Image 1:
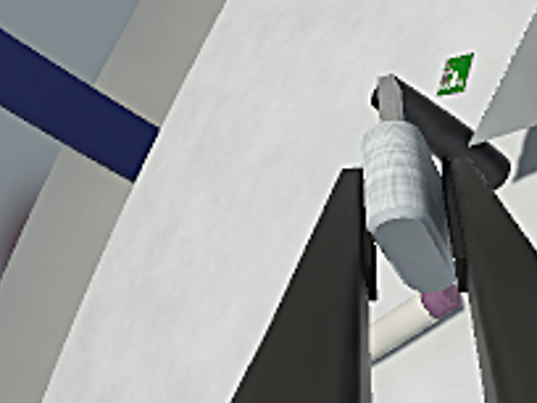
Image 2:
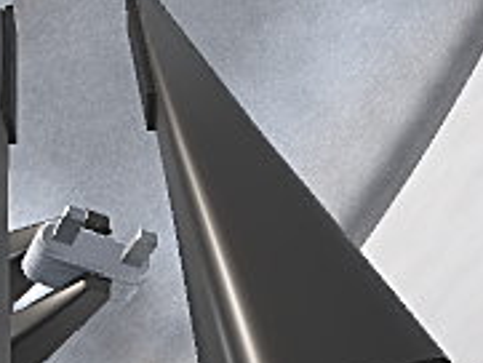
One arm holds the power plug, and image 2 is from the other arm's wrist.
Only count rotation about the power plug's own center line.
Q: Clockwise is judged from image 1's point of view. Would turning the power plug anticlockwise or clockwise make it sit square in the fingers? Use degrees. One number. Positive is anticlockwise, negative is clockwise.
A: -13

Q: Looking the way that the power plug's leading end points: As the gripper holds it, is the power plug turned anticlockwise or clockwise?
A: anticlockwise
